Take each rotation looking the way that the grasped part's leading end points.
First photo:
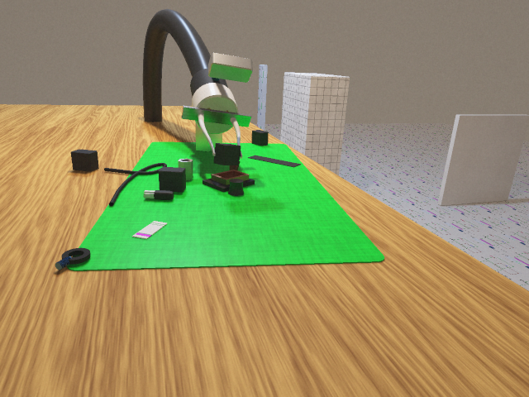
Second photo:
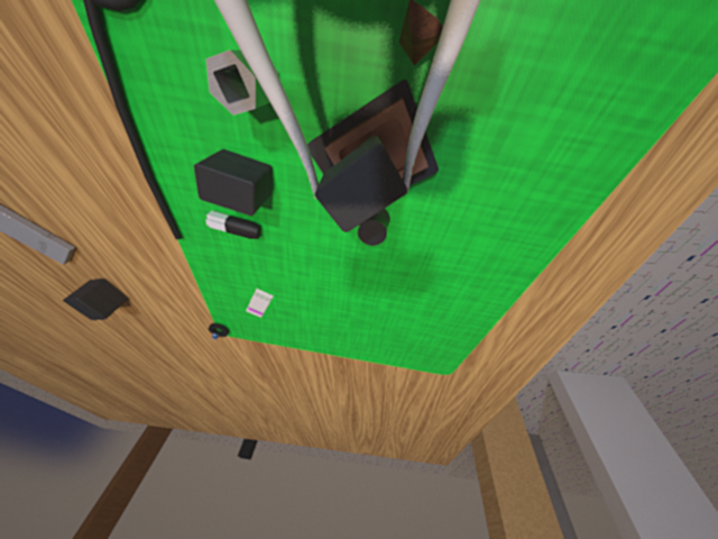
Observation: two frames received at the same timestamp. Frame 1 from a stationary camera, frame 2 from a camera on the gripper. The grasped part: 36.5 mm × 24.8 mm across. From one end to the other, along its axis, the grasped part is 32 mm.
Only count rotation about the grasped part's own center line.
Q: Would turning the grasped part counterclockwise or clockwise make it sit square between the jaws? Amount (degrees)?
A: clockwise, 31.4°
